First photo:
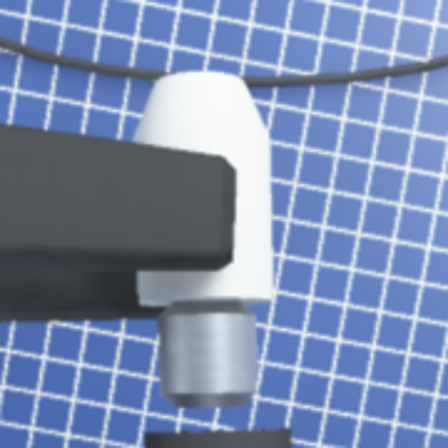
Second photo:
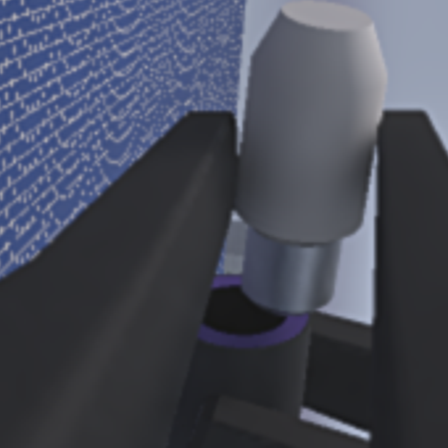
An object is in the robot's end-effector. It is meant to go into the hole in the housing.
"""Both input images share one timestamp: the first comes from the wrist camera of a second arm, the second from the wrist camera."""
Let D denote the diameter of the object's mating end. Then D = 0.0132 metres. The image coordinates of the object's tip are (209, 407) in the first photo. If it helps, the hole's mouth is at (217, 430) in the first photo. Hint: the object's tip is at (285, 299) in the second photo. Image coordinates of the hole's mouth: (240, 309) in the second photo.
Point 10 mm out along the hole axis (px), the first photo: (215, 358)
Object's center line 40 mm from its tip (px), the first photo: (200, 99)
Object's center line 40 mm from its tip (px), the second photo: (325, 29)
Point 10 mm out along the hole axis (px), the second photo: (245, 248)
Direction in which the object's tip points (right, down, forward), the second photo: [-0.15, 0.90, 0.41]
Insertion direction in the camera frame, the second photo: [-0.12, 0.90, 0.42]
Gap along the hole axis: 0.31 cm
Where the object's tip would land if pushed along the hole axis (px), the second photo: (283, 318)
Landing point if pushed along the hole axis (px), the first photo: (210, 430)
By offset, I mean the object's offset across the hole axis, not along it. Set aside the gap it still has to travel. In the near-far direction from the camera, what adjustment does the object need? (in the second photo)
Move it farther from the camera.
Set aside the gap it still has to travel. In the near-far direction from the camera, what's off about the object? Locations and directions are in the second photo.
It's too near the camera.
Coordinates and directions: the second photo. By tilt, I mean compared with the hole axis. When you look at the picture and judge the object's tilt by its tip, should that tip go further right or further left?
The tip should go further right.
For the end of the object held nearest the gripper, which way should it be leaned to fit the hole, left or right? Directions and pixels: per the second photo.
left
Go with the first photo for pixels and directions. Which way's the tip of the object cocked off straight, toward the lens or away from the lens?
Away
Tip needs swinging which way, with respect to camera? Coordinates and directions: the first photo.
Toward the camera.
